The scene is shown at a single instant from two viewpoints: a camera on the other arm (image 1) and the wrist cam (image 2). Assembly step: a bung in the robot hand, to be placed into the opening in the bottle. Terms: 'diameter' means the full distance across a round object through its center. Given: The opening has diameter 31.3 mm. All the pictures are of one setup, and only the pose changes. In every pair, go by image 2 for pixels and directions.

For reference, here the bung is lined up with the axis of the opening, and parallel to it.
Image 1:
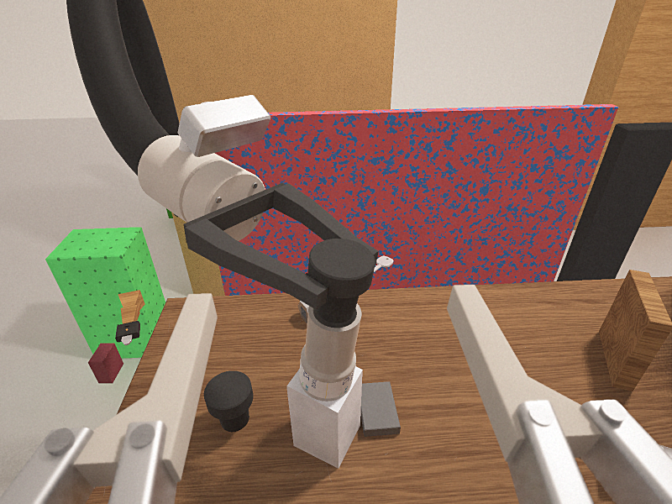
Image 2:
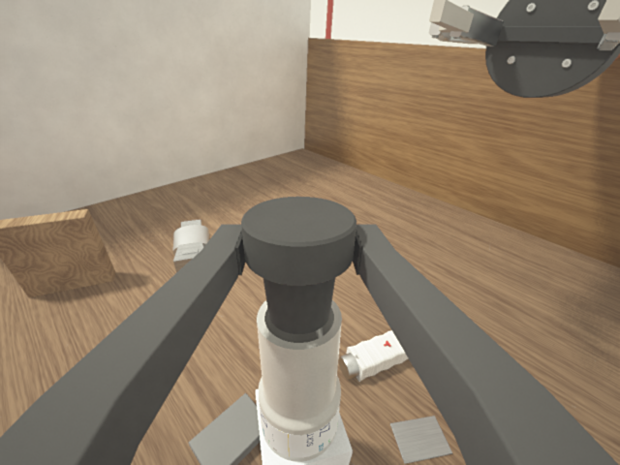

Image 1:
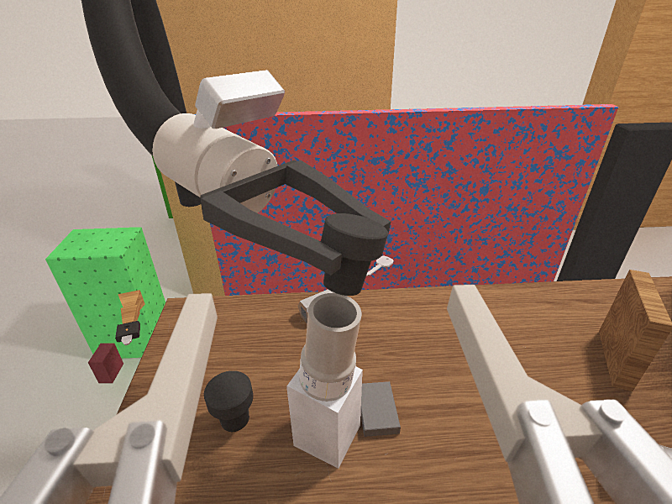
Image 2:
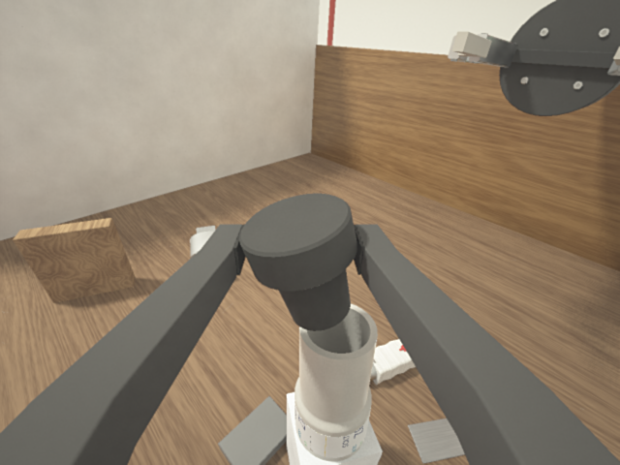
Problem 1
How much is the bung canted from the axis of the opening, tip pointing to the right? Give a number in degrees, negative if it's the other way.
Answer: 14
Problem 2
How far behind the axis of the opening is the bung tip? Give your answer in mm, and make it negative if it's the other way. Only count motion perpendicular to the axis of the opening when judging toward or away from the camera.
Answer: -4.5
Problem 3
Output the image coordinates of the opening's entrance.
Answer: (338, 327)
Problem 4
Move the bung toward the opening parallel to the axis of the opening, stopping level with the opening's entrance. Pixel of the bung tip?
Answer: (319, 332)
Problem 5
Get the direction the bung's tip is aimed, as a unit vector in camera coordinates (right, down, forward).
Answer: [0.23, 0.83, 0.51]

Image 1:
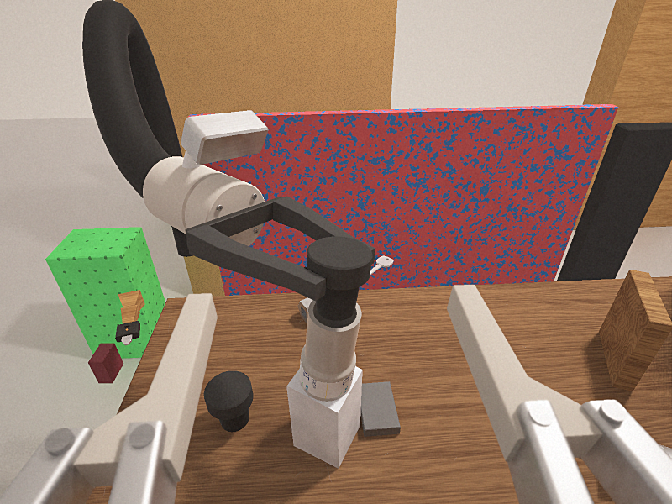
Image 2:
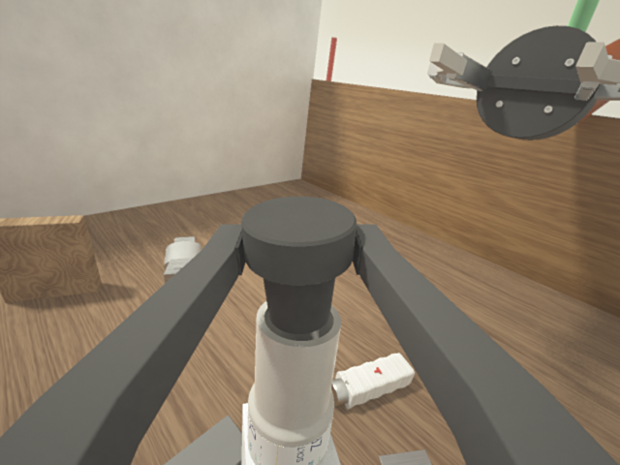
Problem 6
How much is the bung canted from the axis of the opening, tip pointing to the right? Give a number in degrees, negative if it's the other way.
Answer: 4
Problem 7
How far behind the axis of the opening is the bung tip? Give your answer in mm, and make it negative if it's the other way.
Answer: 0.0
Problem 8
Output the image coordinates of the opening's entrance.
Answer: (299, 316)
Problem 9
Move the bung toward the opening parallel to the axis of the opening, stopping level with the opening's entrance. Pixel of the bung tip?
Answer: (299, 316)
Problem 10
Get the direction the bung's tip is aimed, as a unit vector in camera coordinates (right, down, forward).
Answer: [-0.02, 0.89, 0.46]

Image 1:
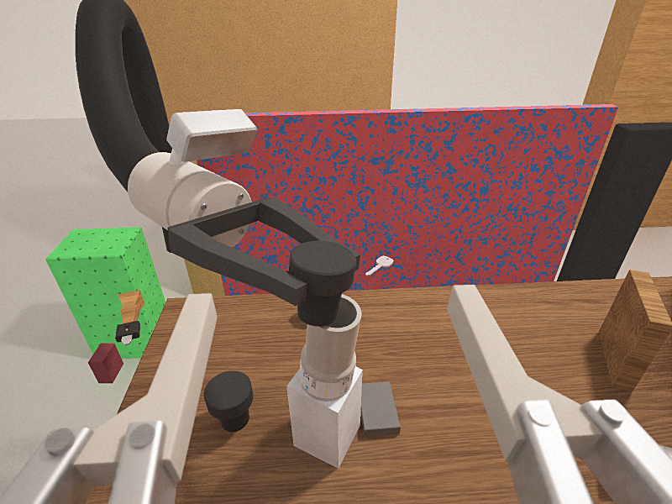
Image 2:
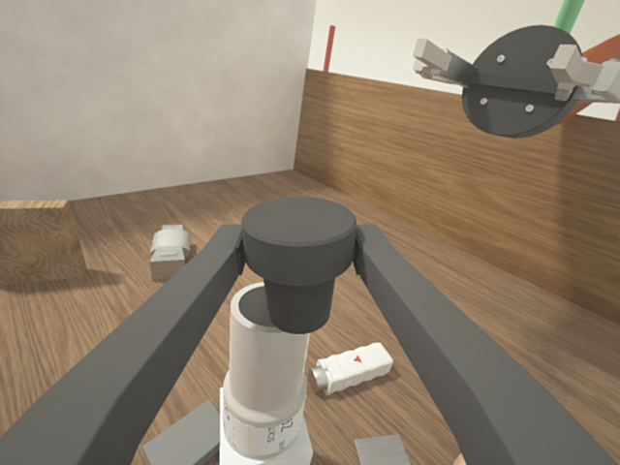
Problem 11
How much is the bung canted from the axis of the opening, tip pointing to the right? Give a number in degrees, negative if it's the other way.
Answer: 6
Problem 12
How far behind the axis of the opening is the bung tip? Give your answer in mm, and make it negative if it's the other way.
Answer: -5.7
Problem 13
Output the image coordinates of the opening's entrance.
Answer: (272, 304)
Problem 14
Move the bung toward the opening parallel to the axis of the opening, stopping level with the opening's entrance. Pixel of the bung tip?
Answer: (299, 314)
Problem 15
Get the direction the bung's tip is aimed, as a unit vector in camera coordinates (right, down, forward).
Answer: [-0.02, 0.89, 0.46]
